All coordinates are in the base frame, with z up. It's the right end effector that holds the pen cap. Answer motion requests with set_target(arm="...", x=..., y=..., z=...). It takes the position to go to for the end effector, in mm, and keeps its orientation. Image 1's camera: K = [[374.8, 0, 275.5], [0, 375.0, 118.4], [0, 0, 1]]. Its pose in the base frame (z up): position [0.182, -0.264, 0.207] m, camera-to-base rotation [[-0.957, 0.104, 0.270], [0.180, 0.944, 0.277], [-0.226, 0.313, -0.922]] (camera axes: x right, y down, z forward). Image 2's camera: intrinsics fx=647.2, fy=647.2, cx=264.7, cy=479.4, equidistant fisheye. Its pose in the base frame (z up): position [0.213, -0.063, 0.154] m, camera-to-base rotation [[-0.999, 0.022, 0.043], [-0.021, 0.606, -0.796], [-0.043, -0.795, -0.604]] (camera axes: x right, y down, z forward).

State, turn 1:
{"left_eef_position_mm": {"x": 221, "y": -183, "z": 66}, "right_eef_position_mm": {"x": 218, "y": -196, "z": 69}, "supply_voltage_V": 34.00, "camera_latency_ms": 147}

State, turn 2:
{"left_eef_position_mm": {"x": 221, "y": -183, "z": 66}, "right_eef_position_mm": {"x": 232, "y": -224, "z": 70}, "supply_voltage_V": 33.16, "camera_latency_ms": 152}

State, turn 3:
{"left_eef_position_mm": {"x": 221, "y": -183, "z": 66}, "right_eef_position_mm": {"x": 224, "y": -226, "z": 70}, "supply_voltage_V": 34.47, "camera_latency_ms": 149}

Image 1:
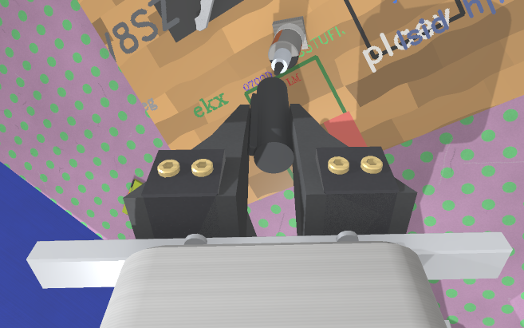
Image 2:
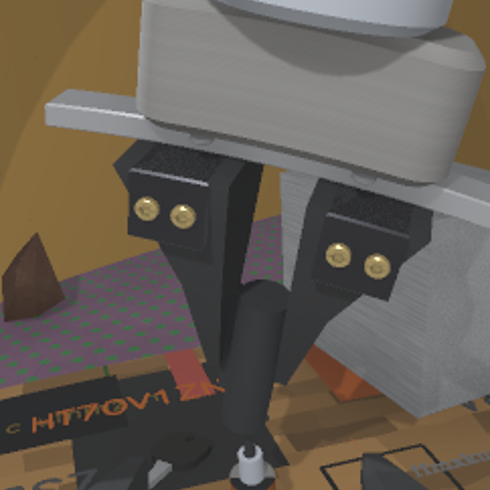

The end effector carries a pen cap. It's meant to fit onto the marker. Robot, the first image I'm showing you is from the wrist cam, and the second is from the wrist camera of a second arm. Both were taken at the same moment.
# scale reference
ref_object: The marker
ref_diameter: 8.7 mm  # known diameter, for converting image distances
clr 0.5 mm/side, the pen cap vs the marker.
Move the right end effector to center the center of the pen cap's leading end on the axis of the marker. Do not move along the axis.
set_target(arm="right", x=223, y=-228, z=71)
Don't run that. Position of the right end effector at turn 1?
{"x": 218, "y": -196, "z": 69}
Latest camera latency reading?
149 ms
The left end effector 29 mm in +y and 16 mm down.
set_target(arm="left", x=221, y=-154, z=50)
